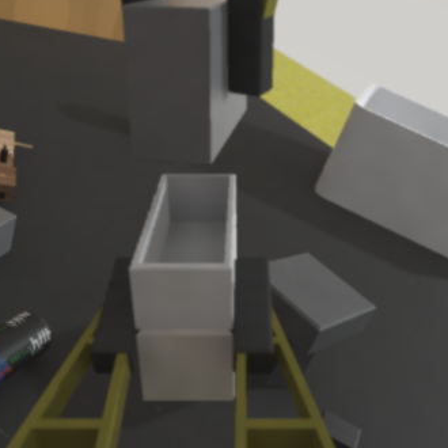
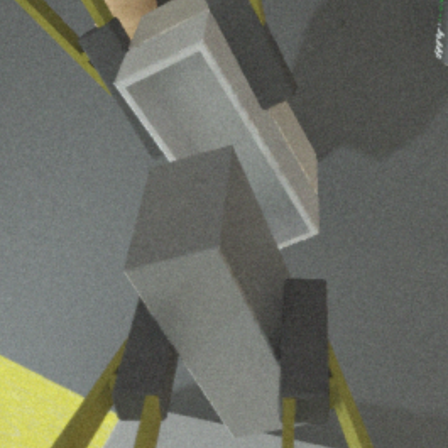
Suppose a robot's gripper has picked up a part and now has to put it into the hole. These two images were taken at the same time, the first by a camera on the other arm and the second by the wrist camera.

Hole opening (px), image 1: [191, 212]
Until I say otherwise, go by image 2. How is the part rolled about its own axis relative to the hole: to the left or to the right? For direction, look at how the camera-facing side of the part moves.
Right
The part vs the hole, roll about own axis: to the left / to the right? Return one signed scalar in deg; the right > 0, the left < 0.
9
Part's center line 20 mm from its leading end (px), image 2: [231, 314]
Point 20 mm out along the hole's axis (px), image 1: [187, 134]
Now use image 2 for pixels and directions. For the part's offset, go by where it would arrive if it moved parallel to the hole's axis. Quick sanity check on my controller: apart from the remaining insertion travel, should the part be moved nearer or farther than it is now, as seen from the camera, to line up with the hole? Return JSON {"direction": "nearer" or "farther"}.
{"direction": "nearer"}
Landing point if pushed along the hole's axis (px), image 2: [242, 201]
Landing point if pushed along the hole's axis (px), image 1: [200, 196]
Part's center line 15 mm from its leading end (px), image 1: [196, 70]
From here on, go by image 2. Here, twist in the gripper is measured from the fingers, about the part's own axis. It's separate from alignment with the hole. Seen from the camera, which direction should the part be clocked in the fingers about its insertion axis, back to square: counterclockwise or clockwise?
clockwise
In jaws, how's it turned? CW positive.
-18°
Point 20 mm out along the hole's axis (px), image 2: [218, 218]
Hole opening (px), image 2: [225, 165]
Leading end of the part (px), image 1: [197, 132]
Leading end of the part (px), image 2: [237, 248]
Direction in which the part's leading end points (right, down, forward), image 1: [-0.02, 0.89, 0.45]
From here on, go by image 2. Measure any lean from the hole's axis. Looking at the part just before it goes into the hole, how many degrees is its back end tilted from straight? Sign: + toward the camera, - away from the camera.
-2°
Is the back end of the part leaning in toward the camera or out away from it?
away
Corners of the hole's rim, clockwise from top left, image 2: [124, 87], [199, 50], [310, 231], [245, 257]
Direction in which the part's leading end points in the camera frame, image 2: [-0.01, -0.68, 0.73]
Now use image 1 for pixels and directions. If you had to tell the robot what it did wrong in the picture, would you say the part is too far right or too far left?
I'd say it's too far right.
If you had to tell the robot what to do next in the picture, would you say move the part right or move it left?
I'd say move it left.
